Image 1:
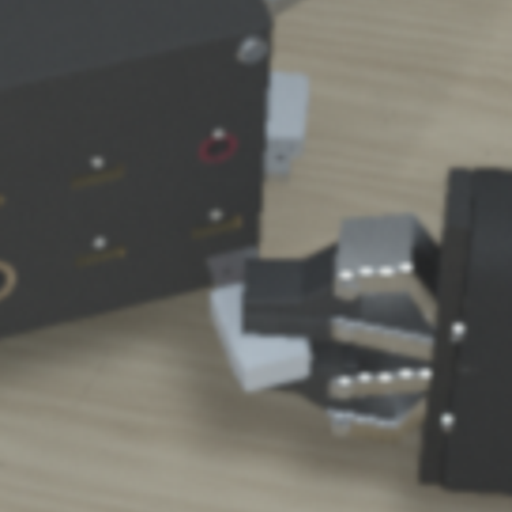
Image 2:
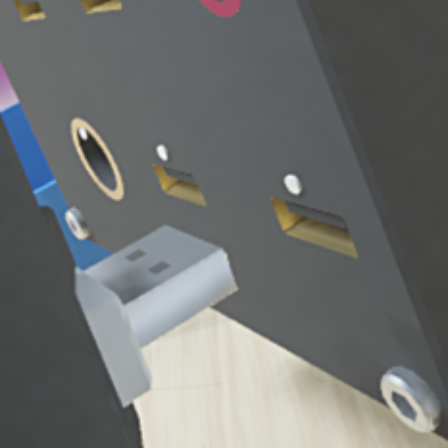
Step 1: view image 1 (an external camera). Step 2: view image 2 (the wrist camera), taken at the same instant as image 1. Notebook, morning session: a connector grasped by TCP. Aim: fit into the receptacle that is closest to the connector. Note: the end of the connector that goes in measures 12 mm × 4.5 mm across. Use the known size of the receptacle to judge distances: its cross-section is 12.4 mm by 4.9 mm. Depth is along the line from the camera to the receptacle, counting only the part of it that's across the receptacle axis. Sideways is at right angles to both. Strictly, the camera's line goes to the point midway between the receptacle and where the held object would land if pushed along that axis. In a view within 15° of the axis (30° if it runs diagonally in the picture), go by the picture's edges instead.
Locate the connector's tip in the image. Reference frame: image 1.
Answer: (230, 257)
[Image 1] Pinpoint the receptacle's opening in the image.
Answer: (215, 227)
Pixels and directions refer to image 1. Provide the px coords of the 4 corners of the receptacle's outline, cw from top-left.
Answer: (191, 227), (239, 215), (238, 228), (190, 240)
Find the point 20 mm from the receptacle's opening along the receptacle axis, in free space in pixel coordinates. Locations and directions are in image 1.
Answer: (240, 290)
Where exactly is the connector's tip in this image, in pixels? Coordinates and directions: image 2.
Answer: (201, 254)
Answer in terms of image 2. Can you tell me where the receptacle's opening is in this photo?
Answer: (311, 225)
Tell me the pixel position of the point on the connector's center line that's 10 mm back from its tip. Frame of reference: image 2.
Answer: (118, 302)
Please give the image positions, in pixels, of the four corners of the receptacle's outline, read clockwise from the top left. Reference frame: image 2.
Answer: (269, 196), (342, 217), (359, 258), (284, 233)
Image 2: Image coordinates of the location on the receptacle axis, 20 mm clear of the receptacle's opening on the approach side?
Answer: (164, 328)
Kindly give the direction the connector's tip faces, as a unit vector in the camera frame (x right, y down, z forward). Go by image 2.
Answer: [0.85, -0.40, 0.35]
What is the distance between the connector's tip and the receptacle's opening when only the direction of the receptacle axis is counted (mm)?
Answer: 13.1
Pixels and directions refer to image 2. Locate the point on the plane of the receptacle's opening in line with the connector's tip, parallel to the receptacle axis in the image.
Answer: (295, 190)
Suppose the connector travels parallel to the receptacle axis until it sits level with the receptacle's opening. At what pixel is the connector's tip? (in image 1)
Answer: (214, 216)
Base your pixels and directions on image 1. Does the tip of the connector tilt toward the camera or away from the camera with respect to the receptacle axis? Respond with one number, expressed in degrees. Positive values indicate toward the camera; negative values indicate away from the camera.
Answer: -3
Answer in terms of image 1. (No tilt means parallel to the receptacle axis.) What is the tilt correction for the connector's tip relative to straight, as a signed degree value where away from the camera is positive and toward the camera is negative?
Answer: -3°
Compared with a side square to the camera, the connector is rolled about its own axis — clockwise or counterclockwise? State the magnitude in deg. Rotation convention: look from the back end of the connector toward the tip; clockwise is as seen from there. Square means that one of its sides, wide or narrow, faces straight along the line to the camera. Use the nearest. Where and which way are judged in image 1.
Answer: Can't tell exactly from this view: probably between 39° clockwise and 9° clockwise. A closer look or another angle would help.
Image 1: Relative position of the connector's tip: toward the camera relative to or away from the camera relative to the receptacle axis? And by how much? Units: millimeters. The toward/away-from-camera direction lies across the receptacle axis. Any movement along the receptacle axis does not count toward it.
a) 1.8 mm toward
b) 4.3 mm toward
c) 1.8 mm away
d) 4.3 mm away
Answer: b
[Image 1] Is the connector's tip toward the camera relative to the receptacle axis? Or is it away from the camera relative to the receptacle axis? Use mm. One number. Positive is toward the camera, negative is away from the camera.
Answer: +4.3
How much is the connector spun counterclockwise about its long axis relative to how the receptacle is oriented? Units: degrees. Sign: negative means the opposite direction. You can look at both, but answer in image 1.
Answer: +1
